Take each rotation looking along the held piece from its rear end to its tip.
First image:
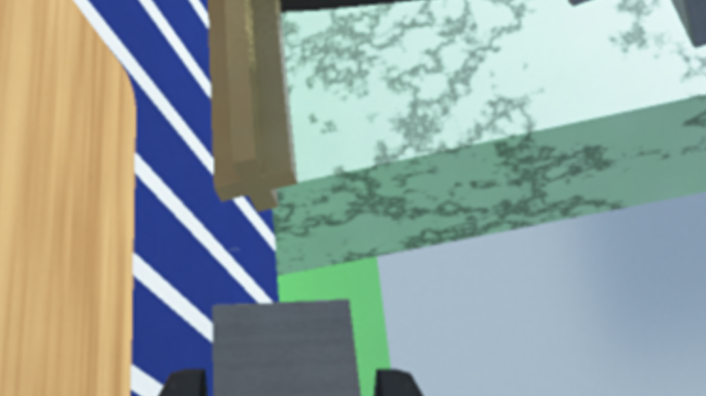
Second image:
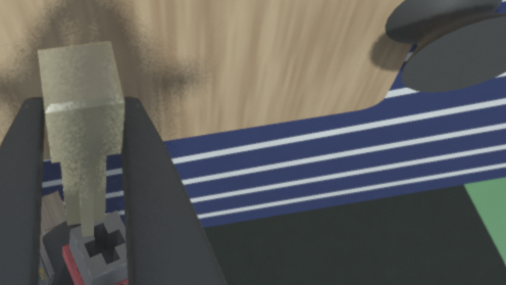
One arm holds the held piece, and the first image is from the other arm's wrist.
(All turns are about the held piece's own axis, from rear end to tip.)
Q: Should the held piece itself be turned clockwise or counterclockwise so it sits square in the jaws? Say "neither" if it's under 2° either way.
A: Clockwise
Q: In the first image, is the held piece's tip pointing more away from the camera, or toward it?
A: Toward
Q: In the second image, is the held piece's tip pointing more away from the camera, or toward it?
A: Away
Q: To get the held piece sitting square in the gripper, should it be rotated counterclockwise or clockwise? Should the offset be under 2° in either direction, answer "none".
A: Clockwise
